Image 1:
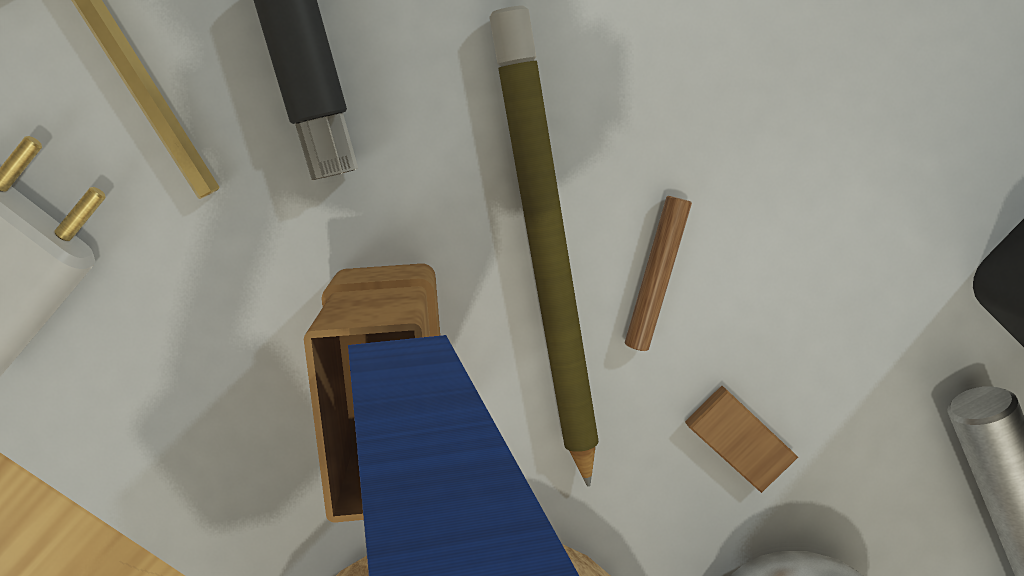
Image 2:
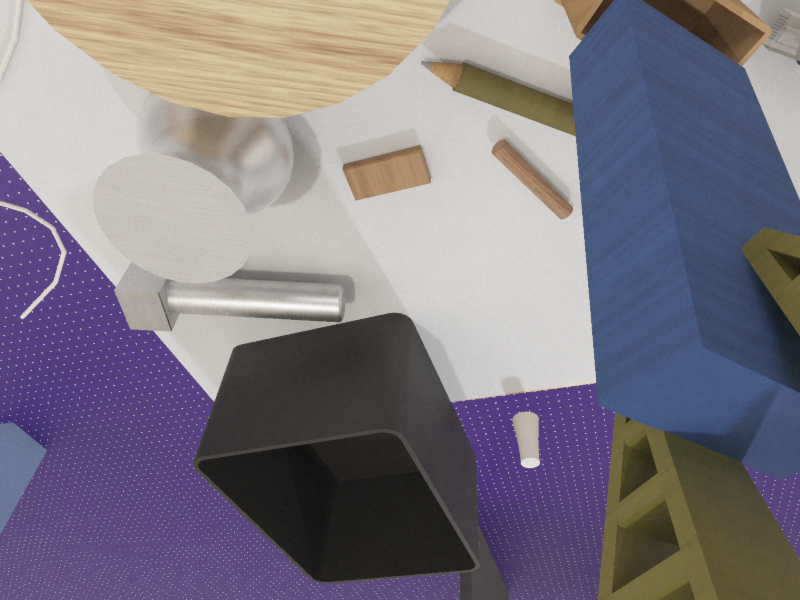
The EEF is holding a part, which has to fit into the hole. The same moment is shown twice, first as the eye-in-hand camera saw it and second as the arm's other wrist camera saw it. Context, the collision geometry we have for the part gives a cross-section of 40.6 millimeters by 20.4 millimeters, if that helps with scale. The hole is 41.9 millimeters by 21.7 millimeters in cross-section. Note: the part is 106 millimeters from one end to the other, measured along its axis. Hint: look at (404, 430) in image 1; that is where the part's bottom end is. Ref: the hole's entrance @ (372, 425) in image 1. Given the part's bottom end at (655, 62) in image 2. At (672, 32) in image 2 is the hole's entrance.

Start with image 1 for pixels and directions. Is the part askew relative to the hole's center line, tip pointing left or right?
Left

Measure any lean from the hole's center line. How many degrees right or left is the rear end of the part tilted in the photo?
9° right.

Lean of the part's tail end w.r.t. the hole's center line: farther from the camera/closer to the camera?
Closer

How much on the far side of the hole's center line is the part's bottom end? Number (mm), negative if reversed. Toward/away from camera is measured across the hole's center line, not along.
-1.8

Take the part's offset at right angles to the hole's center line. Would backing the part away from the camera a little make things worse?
No

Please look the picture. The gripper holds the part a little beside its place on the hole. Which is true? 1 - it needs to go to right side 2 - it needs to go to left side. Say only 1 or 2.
2

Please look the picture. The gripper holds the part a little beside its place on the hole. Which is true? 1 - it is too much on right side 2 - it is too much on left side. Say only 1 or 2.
1

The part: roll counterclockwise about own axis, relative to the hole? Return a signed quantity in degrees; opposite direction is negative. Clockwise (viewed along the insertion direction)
-1
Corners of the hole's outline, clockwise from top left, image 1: (310, 338), (414, 330), (430, 507), (333, 516)
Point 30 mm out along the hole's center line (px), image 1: (355, 494)
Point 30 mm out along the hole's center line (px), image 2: (708, 81)
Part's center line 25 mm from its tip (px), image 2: (669, 117)
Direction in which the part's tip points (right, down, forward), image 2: [0.13, -0.77, 0.62]
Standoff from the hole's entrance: 3.5 mm
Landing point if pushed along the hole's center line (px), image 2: (652, 56)
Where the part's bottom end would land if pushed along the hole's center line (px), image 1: (405, 423)

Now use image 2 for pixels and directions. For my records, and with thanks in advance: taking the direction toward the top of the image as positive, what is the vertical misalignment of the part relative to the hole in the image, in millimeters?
-6.3 mm

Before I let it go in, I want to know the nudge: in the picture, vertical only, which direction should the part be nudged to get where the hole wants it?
Up
